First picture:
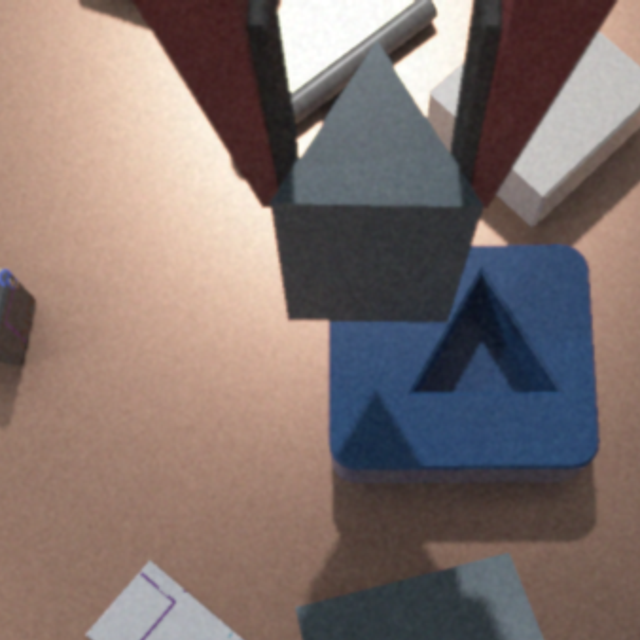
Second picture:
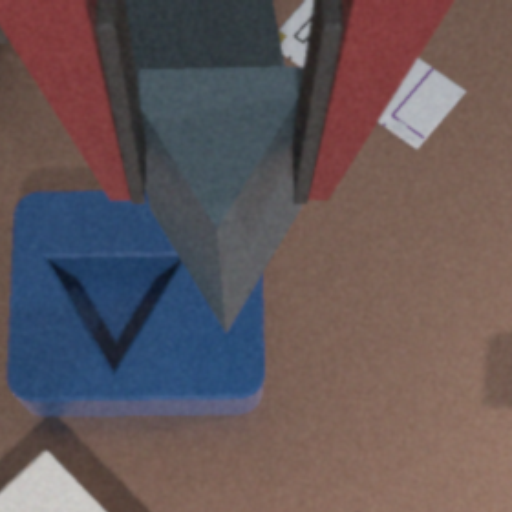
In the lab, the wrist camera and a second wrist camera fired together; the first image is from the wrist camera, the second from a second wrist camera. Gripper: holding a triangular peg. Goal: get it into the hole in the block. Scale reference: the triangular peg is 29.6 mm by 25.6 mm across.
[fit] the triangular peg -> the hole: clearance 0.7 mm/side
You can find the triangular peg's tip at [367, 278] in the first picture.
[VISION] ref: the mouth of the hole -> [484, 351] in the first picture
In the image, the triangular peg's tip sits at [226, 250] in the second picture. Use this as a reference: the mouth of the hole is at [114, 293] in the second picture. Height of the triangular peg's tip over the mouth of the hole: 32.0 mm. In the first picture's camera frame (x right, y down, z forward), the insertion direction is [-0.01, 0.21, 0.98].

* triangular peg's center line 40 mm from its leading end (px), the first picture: [375, 171]
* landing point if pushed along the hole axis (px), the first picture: [367, 335]
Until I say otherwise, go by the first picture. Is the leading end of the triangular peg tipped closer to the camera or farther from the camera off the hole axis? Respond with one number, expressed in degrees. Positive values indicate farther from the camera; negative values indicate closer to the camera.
0
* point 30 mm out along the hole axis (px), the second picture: [96, 238]
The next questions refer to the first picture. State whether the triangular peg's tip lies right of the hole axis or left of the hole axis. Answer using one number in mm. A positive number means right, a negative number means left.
-25.9
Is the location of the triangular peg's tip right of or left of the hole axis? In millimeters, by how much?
left, 25.9 mm
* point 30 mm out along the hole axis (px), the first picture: [504, 300]
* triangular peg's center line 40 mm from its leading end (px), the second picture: [218, 142]
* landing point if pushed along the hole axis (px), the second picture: [226, 307]
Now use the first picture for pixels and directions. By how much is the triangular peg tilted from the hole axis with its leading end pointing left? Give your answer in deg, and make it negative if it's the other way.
1
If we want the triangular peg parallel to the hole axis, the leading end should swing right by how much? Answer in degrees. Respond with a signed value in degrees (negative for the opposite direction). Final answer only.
1
